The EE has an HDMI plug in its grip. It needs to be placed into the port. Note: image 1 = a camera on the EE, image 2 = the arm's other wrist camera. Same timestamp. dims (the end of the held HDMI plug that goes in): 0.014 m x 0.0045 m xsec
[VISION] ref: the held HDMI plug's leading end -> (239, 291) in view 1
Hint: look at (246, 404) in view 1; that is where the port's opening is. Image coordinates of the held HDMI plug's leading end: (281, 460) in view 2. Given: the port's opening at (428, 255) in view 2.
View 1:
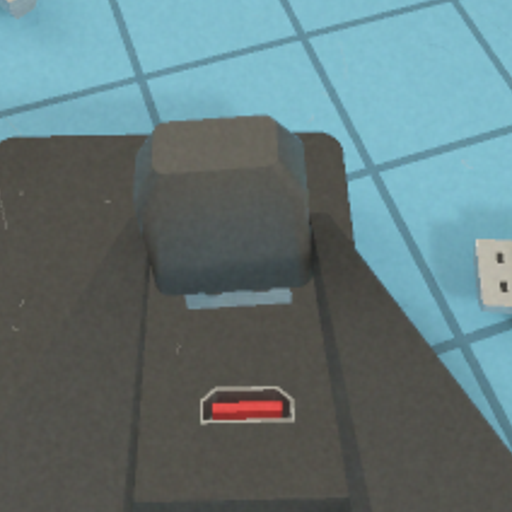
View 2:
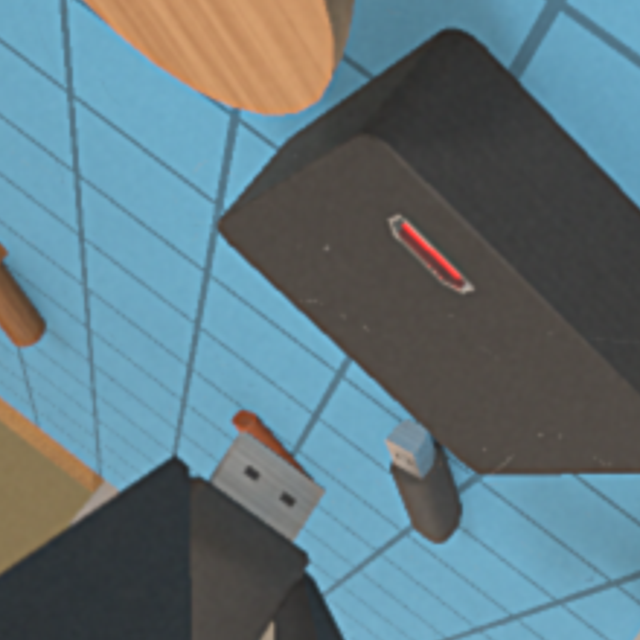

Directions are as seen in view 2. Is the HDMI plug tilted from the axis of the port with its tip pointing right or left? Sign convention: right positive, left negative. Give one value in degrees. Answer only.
-5
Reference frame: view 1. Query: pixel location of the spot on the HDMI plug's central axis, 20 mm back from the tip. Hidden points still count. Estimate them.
(226, 212)
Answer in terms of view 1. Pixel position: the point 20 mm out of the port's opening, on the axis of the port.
(249, 348)
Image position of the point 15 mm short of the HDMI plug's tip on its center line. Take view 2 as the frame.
(221, 552)
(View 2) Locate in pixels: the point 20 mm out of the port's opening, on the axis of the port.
(345, 360)
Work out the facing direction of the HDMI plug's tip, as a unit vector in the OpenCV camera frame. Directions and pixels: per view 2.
[0.54, -0.82, 0.21]
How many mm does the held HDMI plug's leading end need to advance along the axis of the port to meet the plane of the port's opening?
36.8 mm
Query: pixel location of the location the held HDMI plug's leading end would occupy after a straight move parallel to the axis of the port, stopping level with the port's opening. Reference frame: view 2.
(436, 263)
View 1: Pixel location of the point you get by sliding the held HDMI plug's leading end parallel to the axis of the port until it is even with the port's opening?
(236, 404)
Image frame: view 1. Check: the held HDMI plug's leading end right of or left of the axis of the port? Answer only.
Left
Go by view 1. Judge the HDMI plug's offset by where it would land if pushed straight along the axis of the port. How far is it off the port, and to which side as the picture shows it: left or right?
1.7 mm to the left
